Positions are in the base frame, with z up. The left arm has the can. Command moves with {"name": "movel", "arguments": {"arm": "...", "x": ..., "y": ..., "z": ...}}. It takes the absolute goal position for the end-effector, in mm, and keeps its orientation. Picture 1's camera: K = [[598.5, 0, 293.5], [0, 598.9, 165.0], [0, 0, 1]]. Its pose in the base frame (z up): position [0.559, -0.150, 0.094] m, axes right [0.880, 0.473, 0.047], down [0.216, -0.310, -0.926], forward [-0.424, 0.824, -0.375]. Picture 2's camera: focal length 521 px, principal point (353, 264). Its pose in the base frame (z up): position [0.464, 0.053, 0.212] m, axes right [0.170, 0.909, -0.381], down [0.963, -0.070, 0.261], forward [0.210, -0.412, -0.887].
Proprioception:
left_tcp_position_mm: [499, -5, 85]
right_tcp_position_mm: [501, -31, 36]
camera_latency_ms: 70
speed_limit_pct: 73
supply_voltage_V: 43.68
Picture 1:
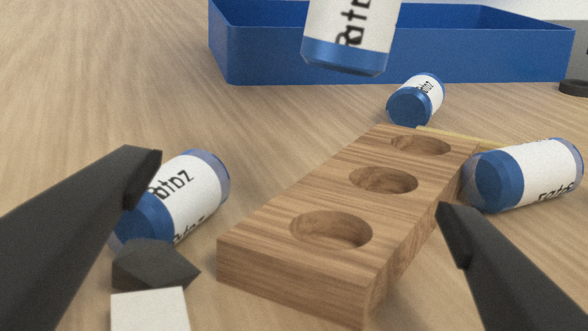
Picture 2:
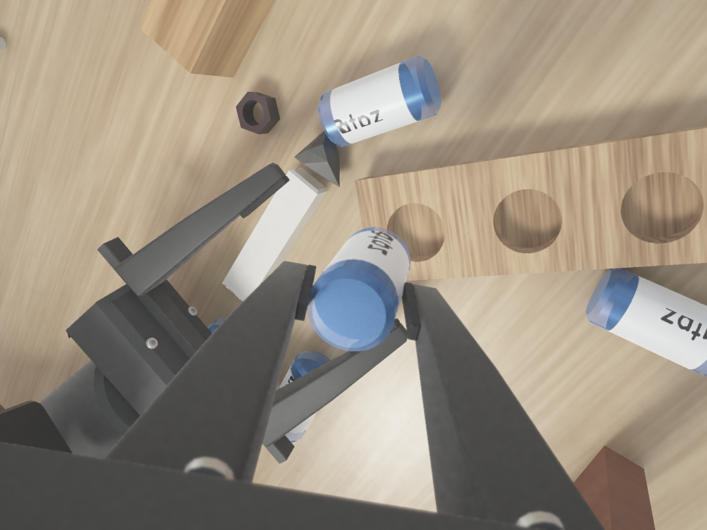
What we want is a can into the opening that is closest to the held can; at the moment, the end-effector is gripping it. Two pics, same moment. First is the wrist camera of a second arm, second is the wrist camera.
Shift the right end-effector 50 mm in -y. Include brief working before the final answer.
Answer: Now at [501, -31, 36]
Move by [0, -50, 0]
x: 501 + 0 = 501
y: -31 - 50 = -81
z: 36 + 0 = 36
So: {"name": "movel", "arguments": {"arm": "right", "x": 501, "y": -81, "z": 36}}
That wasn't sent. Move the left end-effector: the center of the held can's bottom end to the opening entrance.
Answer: {"name": "movel", "arguments": {"arm": "left", "x": 500, "y": -5, "z": 39}}
